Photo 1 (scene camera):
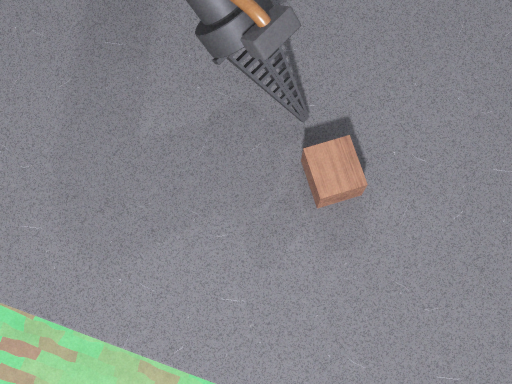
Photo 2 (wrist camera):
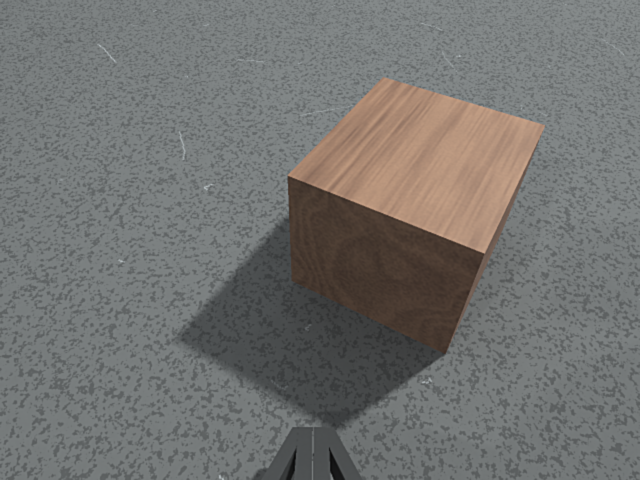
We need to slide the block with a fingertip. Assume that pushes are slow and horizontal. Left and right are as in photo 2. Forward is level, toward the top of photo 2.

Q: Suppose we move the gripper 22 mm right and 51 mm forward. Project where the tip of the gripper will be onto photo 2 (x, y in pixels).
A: (387, 270)

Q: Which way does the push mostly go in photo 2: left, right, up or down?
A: up

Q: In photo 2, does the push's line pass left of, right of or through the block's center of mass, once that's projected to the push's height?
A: Through it

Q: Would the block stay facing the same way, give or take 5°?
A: Yes
